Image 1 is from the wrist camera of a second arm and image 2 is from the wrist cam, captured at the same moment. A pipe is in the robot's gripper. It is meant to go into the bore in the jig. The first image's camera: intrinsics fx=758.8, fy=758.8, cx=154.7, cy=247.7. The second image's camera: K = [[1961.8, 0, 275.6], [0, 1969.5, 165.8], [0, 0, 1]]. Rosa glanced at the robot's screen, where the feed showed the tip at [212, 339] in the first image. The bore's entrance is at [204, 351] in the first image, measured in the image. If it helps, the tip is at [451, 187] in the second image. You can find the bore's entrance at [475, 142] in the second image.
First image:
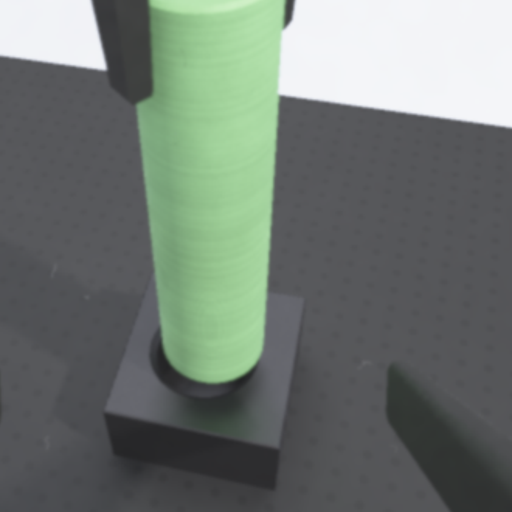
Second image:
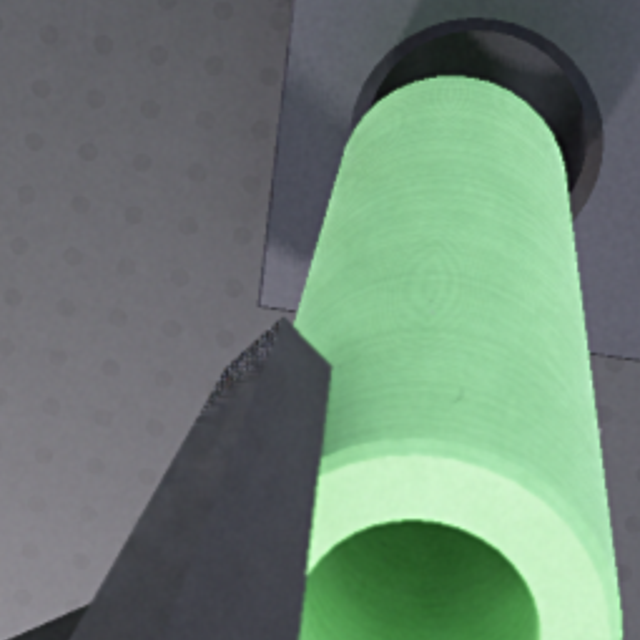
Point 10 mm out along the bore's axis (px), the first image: [203, 331]
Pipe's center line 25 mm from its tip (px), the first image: [211, 283]
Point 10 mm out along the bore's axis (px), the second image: [474, 163]
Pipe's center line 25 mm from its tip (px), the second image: [446, 248]
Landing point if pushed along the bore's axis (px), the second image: [453, 164]
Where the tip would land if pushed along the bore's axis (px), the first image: [213, 359]
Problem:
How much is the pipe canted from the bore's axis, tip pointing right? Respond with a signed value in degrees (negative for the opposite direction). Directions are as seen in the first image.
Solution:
0
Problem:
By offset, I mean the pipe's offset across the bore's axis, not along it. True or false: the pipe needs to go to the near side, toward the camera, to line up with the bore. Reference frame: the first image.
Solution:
False
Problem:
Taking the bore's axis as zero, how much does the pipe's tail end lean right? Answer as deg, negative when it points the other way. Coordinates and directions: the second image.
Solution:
0
